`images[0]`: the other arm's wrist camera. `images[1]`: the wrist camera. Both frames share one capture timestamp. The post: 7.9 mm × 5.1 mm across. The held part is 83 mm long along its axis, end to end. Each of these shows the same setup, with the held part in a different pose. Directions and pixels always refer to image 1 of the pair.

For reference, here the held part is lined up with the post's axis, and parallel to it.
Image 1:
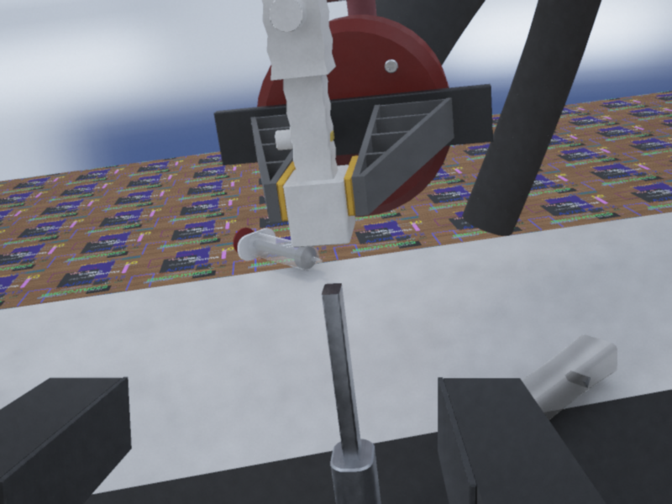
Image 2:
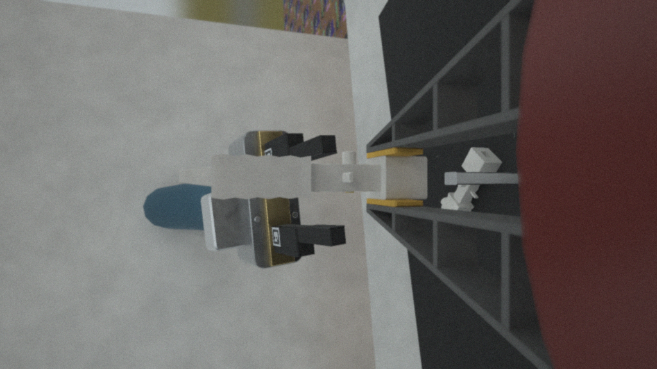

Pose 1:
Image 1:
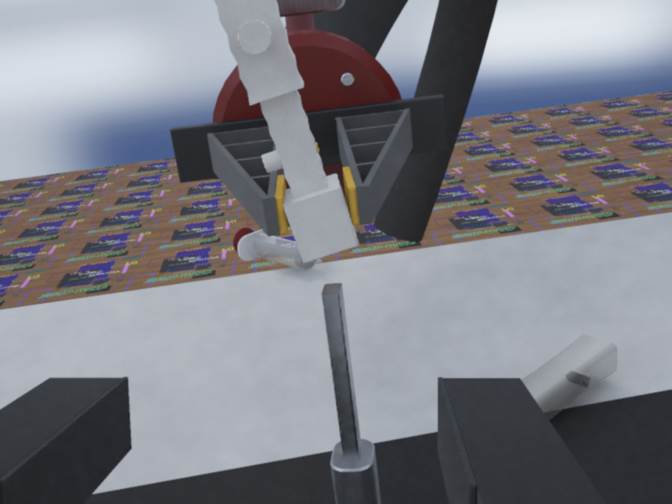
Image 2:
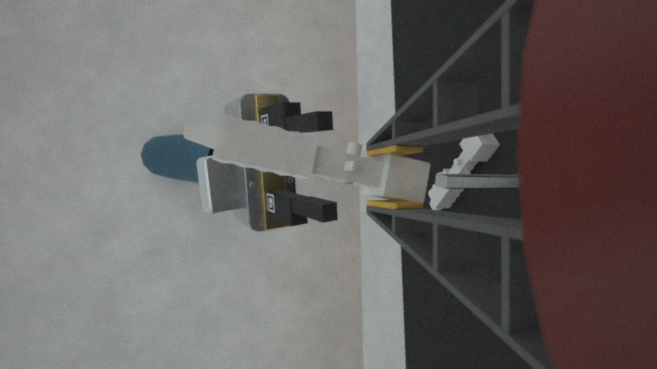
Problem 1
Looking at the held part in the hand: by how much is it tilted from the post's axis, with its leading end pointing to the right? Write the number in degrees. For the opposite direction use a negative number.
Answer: 11
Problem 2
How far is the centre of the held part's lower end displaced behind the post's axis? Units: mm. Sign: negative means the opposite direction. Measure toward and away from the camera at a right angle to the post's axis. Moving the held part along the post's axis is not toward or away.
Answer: 0.9
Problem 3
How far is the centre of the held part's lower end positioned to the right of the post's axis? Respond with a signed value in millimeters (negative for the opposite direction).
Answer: 1.0
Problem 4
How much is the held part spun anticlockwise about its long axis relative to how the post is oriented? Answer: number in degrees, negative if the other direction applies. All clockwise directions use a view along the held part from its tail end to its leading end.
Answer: 9
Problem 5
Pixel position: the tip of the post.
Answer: [331, 288]

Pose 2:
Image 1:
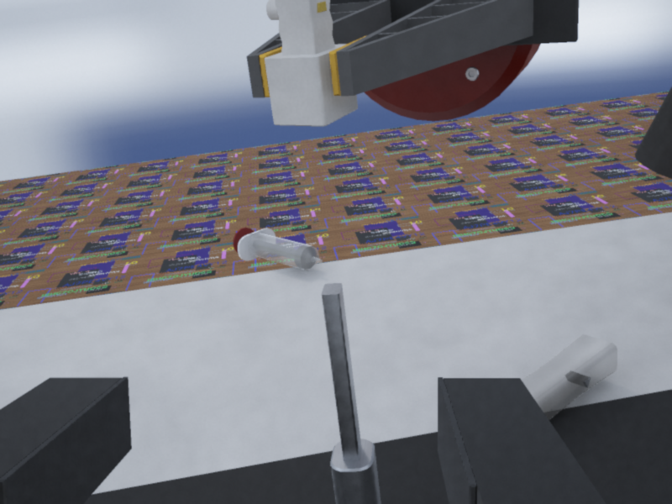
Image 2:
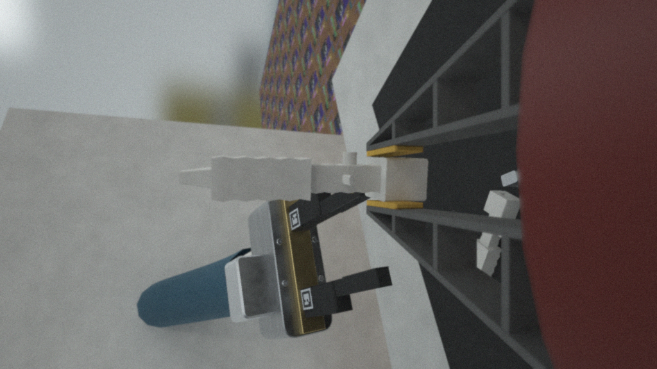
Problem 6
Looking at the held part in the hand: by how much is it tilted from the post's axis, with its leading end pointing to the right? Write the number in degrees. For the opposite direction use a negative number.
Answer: 0
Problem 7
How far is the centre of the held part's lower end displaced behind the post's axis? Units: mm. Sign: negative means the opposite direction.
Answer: -0.2
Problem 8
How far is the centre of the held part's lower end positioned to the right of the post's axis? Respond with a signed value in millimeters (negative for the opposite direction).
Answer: 1.7
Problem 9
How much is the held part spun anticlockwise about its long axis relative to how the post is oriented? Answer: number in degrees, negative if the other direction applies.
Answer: -23
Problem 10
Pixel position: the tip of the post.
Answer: [331, 288]

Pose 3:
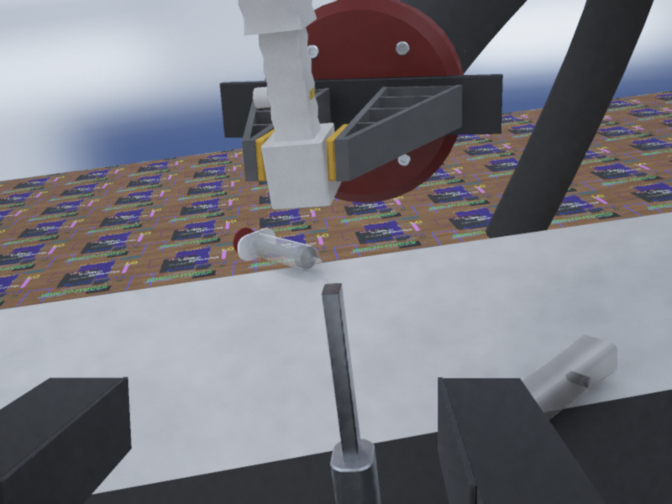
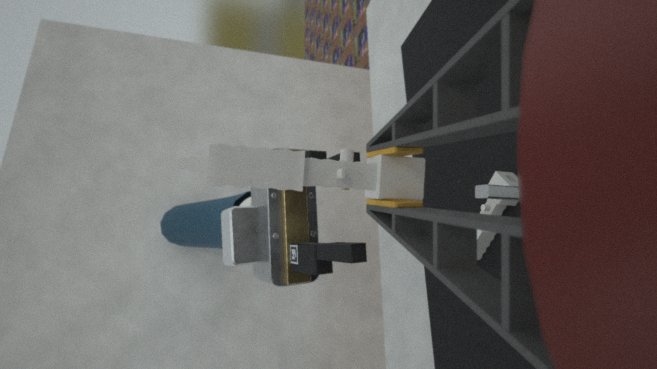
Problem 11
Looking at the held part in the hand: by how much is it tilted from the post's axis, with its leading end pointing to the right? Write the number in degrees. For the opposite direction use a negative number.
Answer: 1
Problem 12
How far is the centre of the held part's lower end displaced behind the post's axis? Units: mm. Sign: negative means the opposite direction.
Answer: -1.9
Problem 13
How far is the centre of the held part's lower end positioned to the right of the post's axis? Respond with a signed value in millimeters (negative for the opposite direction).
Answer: -3.2
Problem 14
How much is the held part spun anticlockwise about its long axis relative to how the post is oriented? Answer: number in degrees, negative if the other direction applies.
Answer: -4
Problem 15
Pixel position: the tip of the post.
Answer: [331, 288]

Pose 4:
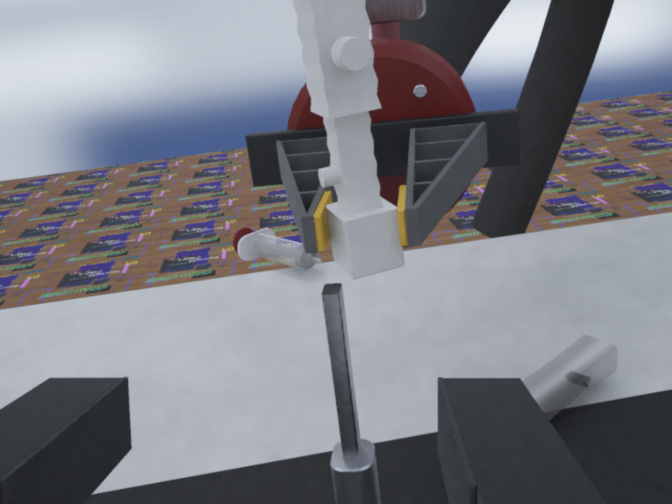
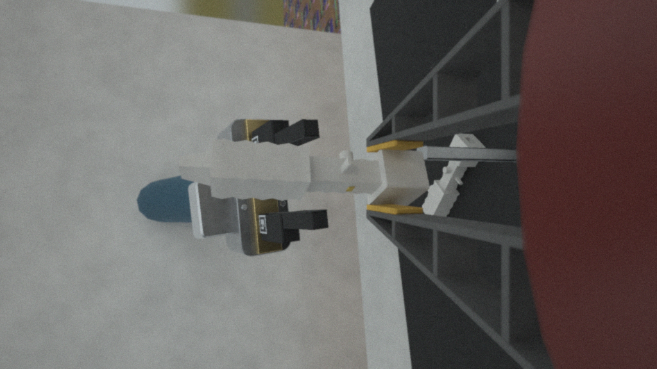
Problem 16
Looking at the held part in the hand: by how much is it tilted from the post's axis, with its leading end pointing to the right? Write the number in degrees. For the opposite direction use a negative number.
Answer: 2
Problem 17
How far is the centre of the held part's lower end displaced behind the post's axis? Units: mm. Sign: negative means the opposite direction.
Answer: 2.5
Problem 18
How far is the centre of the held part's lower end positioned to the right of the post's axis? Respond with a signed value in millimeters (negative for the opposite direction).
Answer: 11.0
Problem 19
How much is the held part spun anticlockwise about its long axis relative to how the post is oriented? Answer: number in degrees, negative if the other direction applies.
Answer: 24
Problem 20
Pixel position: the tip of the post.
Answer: [331, 288]

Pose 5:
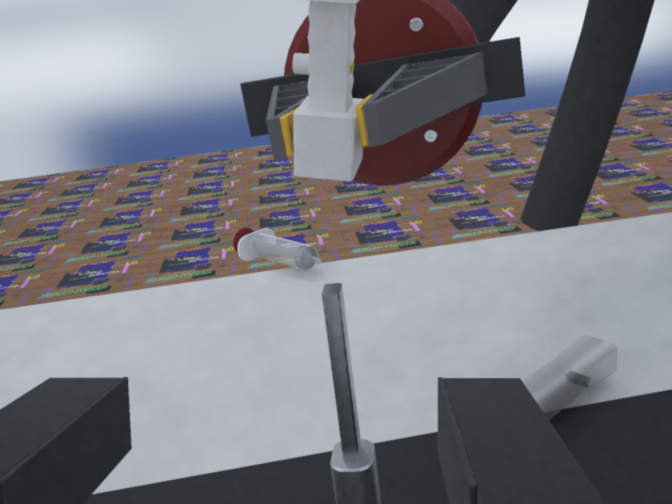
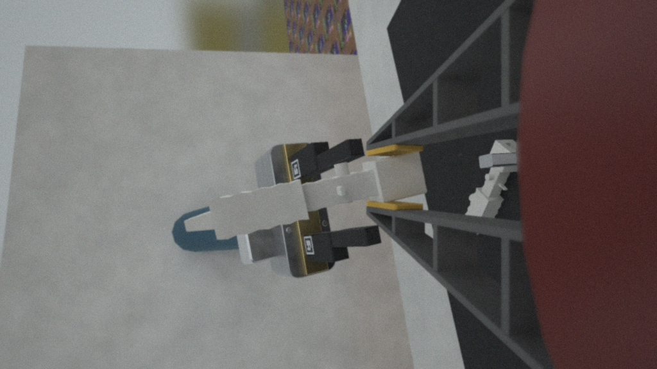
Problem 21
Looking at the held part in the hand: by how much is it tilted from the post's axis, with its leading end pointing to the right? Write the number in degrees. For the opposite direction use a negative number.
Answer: -8
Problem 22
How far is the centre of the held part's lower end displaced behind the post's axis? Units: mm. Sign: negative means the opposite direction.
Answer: 1.7
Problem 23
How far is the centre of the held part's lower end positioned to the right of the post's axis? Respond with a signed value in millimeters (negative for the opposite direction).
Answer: 3.3
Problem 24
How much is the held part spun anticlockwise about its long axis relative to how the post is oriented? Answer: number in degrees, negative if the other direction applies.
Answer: -4
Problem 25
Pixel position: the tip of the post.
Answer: [331, 288]
